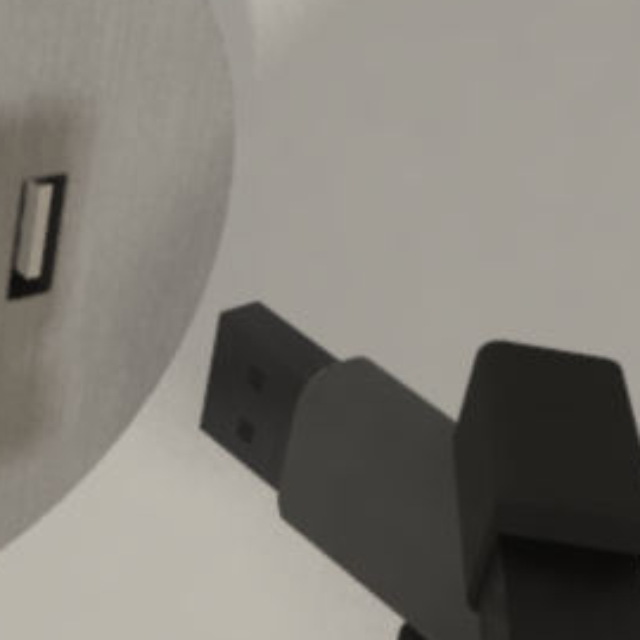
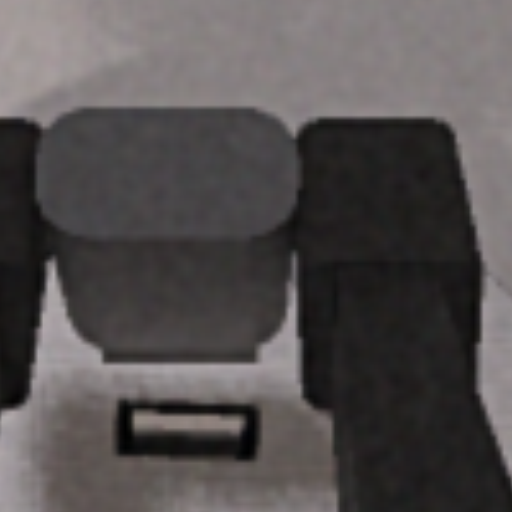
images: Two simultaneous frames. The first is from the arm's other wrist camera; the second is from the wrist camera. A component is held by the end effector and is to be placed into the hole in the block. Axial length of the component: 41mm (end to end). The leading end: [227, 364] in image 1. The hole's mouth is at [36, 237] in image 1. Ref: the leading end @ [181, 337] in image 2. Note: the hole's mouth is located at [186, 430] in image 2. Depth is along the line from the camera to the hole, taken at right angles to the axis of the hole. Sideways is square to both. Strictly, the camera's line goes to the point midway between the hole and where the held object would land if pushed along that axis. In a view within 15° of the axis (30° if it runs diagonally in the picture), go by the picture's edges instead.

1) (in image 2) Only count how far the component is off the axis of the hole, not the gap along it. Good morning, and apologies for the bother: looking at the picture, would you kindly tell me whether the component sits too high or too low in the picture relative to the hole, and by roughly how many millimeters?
Too high, by 2.3 mm

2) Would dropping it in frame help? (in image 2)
Yes

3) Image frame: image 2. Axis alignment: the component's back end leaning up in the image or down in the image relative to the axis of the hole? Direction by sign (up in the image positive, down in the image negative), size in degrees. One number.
0
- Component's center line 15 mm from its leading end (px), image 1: [346, 456]
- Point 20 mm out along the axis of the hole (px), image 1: [172, 344]
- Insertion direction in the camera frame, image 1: [-0.69, -0.51, 0.52]
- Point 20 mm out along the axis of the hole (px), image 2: [182, 379]
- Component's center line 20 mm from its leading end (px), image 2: [174, 266]
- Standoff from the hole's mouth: 24.5 mm
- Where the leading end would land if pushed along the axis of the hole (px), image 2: [186, 404]
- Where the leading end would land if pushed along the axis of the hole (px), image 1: [57, 232]

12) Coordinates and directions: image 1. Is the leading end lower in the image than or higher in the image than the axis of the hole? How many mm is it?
1.5 mm higher
